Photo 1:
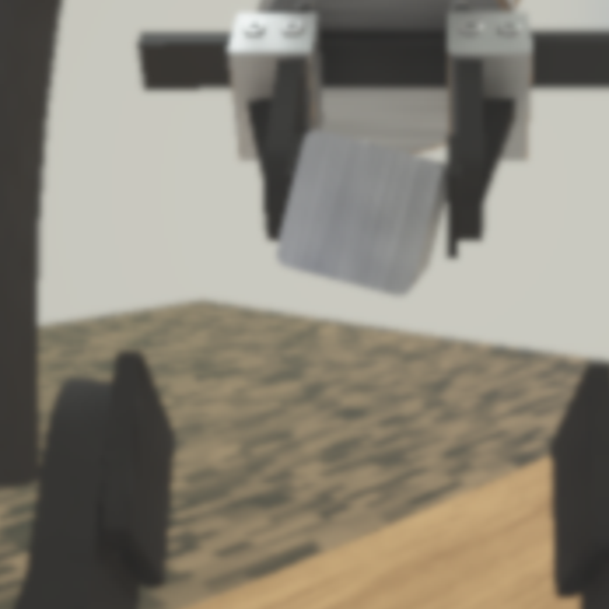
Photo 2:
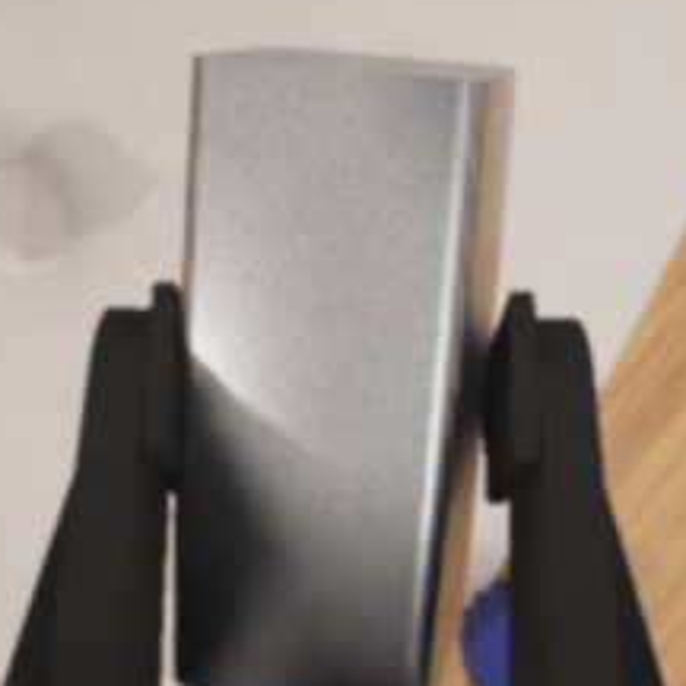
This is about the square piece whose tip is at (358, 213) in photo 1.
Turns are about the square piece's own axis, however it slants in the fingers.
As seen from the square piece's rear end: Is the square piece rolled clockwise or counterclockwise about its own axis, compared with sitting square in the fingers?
counterclockwise

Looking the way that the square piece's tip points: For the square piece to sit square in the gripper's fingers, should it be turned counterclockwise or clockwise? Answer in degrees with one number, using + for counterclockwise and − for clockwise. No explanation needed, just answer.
-14

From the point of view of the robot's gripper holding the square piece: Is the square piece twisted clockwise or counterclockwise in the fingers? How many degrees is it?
counterclockwise, 14 degrees
